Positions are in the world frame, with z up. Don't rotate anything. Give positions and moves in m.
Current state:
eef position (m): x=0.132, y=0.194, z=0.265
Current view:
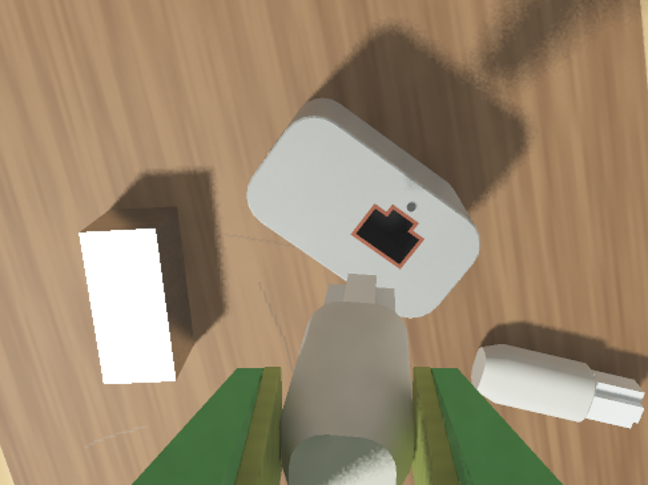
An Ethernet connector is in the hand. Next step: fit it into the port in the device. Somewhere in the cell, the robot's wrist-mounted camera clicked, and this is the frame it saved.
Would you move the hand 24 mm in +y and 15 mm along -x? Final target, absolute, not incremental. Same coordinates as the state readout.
x=0.117, y=0.218, z=0.265
